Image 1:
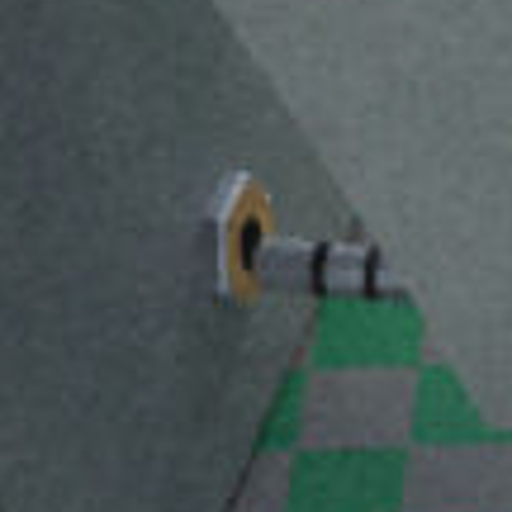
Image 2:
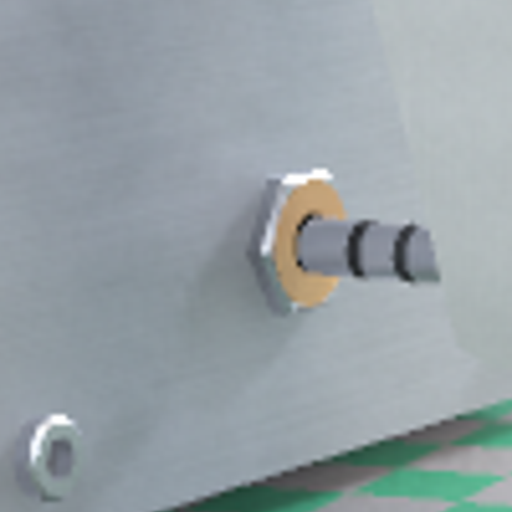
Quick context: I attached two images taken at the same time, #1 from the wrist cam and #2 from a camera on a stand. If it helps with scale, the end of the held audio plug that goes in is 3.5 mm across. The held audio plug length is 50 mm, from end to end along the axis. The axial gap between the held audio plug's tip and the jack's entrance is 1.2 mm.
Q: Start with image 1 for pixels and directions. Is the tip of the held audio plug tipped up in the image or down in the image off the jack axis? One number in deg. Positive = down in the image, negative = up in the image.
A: 0
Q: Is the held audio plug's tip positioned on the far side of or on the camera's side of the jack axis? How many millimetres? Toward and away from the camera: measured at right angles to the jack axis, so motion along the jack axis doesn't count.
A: camera's side, 2 mm
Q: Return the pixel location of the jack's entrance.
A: (250, 244)
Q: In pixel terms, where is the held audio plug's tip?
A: (257, 263)
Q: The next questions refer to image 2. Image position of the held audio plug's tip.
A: (308, 245)
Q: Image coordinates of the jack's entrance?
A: (311, 243)
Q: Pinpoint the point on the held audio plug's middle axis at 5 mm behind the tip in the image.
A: (373, 250)
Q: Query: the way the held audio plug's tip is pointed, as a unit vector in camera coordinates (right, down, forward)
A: [-0.79, -0.21, 0.58]
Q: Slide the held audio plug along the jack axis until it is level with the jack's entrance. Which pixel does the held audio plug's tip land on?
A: (293, 244)
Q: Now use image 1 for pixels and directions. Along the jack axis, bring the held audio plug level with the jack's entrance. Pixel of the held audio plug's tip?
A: (240, 261)
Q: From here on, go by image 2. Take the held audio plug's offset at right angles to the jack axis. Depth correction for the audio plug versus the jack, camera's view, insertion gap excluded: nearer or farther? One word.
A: farther
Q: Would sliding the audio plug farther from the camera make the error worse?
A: No
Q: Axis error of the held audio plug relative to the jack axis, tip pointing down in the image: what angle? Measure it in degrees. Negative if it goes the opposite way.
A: 0
